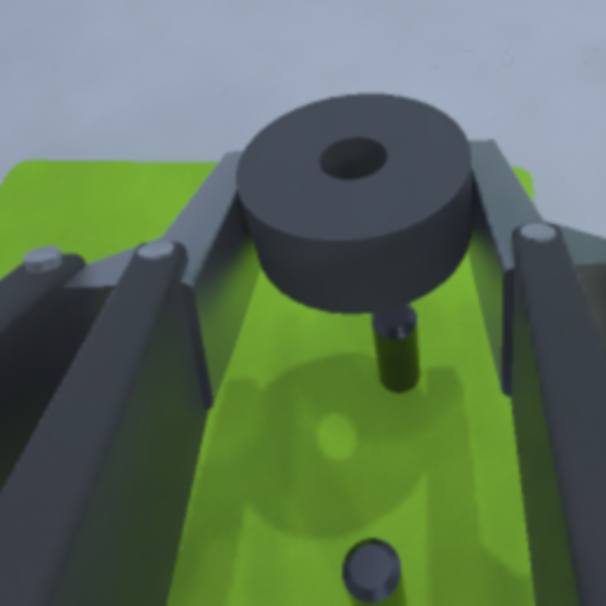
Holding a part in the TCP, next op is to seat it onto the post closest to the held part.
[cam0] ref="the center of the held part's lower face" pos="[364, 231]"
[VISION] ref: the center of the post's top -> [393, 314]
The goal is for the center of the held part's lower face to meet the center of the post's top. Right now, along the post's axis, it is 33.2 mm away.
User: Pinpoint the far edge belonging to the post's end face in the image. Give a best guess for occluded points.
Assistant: [392, 301]
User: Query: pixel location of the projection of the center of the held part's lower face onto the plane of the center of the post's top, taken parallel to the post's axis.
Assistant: [377, 328]
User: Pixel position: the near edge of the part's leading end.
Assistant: [372, 314]
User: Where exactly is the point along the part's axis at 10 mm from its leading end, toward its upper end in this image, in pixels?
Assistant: [358, 191]
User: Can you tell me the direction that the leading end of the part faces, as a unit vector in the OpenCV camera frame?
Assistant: [0.08, 0.75, 0.66]
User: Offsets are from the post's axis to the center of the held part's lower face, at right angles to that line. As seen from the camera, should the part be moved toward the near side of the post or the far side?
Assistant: far
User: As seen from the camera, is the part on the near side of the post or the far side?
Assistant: near
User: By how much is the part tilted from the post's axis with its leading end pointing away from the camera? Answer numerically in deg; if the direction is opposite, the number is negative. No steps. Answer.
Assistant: -6
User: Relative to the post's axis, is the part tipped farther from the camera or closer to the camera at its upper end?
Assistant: farther
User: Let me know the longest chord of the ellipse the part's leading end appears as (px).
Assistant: 216
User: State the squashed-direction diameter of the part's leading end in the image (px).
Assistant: 148
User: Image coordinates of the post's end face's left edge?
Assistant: [377, 316]
